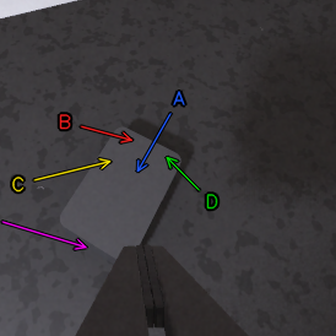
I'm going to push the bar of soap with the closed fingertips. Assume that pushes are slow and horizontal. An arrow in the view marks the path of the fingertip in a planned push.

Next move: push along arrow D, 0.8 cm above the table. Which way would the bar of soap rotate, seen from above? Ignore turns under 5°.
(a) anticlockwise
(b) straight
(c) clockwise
a
